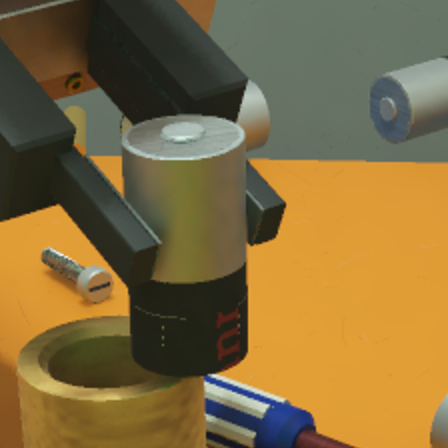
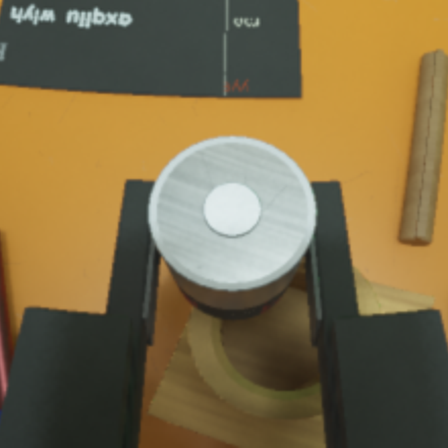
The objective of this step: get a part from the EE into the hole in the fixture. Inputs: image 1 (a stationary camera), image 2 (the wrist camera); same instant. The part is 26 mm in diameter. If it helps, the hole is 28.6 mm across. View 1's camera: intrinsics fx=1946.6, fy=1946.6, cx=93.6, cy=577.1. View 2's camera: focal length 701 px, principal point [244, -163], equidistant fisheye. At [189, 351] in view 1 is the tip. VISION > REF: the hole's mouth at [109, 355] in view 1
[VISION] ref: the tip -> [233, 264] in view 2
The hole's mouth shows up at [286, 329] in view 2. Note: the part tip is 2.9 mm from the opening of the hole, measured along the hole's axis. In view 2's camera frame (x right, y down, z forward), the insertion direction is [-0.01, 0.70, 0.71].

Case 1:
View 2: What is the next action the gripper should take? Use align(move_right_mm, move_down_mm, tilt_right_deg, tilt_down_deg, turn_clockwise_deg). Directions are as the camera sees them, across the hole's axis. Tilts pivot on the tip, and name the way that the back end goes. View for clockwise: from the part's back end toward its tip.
align(11.6, 15.0, 0, 0, 0)
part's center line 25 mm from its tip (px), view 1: [186, 247]
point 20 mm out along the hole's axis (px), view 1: [104, 273]
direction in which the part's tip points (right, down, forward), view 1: [0.06, 0.84, 0.54]
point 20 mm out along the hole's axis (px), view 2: [294, 322]
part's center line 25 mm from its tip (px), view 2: [232, 242]
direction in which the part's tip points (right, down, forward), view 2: [-0.01, 0.70, 0.71]
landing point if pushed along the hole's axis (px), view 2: [233, 266]
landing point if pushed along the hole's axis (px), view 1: [190, 363]
